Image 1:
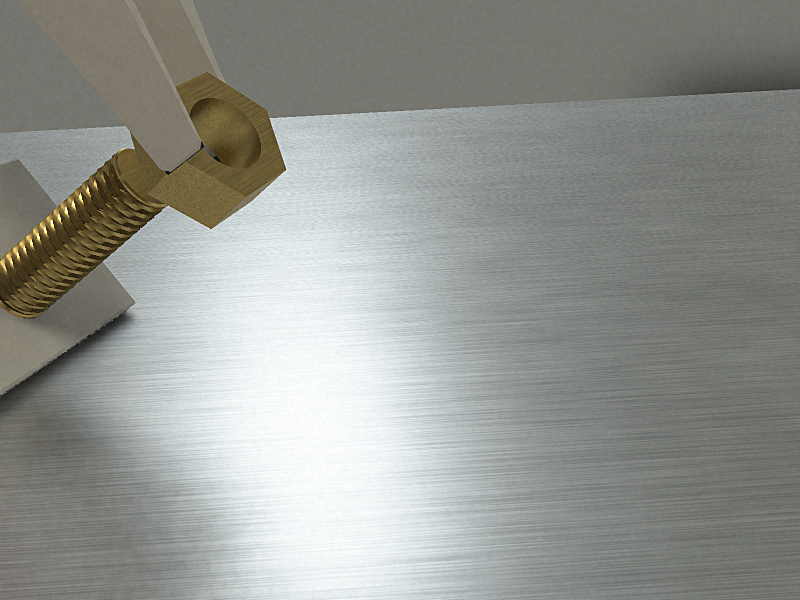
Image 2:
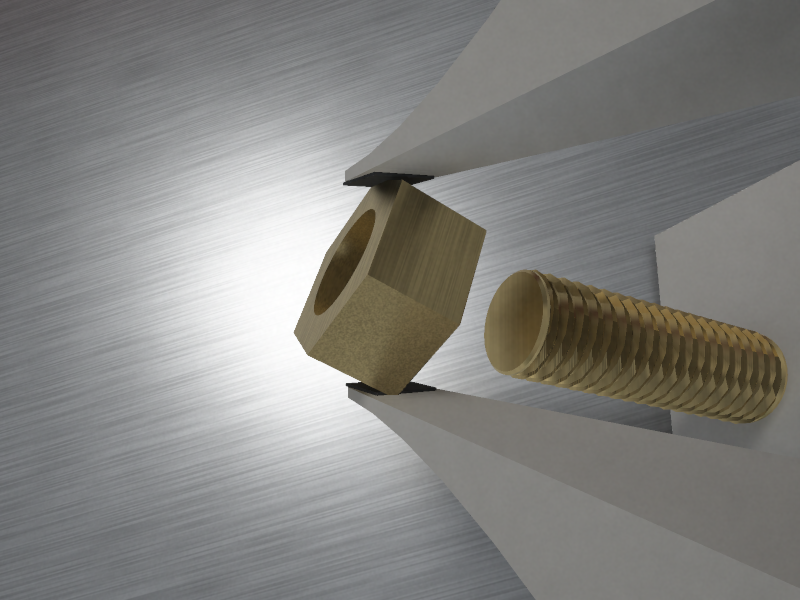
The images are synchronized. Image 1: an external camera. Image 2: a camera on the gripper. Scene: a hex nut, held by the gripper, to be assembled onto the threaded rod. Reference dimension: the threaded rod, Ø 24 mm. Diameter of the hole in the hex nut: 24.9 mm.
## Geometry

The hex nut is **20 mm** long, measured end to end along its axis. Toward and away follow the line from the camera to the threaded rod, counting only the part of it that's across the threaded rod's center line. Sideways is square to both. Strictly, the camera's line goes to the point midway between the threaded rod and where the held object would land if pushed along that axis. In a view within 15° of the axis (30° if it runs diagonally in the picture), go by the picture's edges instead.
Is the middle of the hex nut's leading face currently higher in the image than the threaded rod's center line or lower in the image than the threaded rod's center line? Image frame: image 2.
lower

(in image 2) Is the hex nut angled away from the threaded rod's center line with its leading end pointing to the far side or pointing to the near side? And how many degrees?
5° to the near side

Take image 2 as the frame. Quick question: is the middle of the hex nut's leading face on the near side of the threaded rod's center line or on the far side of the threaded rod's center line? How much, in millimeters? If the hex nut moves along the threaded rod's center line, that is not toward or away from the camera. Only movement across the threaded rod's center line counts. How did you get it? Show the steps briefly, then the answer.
Image 2: leading end at [425, 306], threaded rod at [511, 321]
Image 1: leading end at [192, 167], threaded rod at [145, 176]
Let g be the gap along the axis, d the offset away from image 2's camera, and s the offset downward in image 2
s ≈ 1.1 mm
In image 2 it looks 18.7 mm out along the axis: 0.84 g + 0.54 d = 18.7
In image 1 it looks 7.5 mm across the axis (down is positive): 0.83 d + 0.55 s = 7.5
Solving: g = 16.9 mm, d = 8.3 mm
Answer: 8.3 mm to the far side
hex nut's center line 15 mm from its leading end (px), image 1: [217, 142]
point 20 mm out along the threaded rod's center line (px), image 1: [186, 140]
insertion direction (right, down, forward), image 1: [-0.75, 0.52, 0.41]
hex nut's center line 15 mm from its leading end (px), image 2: [365, 273]
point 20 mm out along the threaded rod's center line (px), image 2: [429, 301]
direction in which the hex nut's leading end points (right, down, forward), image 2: [0.84, 0.45, 0.29]
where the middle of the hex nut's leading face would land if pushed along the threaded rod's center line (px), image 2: [491, 321]
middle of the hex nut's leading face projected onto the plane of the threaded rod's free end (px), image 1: [157, 197]
